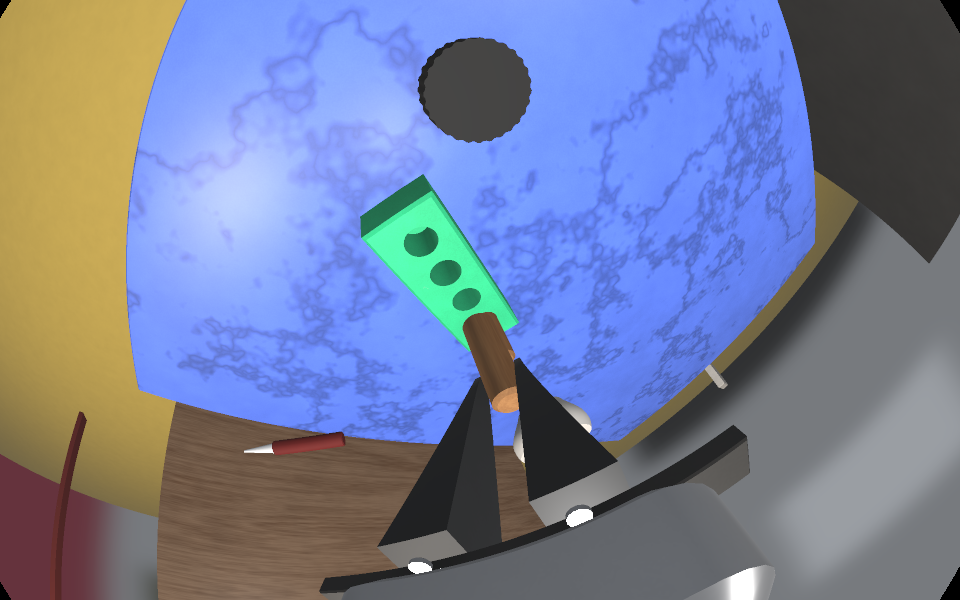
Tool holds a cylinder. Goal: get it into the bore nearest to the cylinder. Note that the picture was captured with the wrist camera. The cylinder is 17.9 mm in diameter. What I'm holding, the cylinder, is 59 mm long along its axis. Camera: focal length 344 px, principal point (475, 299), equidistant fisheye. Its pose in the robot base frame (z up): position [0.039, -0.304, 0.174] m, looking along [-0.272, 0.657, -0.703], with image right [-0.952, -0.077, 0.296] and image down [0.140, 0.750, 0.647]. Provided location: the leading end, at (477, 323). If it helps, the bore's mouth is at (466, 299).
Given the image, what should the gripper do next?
Tilt the cylinder's tail end 7.8° to the far side, pivoting on its leading end. Then push it straight in.
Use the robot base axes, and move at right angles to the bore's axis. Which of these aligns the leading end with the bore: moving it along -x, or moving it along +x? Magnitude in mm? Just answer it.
0.0 mm
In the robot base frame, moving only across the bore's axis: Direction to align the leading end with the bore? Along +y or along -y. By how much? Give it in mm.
+y, 0.1 mm
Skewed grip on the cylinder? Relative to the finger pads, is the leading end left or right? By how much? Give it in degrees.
Left, 3.6°
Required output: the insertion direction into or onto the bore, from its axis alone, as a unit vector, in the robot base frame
[0.00, 0.00, -1.00]
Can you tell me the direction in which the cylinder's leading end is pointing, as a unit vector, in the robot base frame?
[-0.04, 0.13, -0.99]
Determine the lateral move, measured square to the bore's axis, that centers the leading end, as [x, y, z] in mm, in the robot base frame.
[0.0, 0.1, 0.0]
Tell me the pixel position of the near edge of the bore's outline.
(462, 289)
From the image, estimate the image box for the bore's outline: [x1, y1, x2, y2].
[452, 288, 480, 310]
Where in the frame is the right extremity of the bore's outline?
(480, 293)
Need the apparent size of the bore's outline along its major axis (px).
30 px
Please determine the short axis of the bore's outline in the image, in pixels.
21 px
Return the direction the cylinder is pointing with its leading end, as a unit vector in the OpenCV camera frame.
[-0.26, -0.55, 0.79]
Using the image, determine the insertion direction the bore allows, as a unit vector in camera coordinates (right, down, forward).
[-0.30, -0.65, 0.70]
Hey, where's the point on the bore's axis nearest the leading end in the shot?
(477, 323)
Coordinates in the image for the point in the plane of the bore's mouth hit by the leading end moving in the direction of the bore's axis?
(466, 299)
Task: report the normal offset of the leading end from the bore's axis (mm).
0.1 mm
